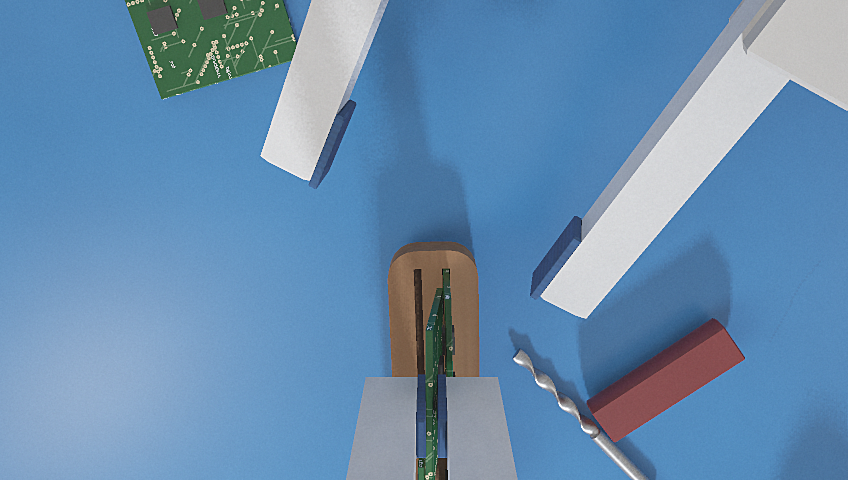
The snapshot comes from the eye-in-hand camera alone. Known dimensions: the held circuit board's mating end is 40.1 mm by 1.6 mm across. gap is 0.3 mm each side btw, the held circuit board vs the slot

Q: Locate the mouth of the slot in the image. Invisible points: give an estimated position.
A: (419, 337)
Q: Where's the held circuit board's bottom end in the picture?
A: (439, 358)
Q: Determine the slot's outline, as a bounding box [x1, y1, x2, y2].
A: [413, 269, 425, 402]
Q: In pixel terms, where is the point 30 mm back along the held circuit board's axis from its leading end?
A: (429, 411)
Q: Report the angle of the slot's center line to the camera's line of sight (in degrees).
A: 22°
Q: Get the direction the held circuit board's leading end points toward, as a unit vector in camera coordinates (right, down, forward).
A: [0.09, -0.23, 0.97]
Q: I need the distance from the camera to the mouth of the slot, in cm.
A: 19.0 cm
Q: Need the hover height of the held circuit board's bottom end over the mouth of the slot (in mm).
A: 11.0 mm
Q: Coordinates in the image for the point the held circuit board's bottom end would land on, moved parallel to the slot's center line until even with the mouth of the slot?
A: (439, 343)
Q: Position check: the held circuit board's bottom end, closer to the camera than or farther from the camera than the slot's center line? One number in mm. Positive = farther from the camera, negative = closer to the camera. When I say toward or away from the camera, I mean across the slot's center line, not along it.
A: 1.6
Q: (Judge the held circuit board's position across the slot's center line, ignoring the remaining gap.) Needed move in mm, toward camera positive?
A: 1.6 mm
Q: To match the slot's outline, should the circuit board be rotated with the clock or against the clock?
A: against
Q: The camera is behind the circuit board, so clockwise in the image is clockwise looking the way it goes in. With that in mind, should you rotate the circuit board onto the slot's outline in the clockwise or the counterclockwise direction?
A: Rotate it in the counterclockwise direction.
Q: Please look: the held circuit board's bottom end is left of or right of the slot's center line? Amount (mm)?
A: right, 5.6 mm
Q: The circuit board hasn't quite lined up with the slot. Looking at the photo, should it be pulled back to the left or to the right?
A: It should be pulled back to the left.
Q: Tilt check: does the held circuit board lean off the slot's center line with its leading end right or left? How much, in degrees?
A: right, 5°
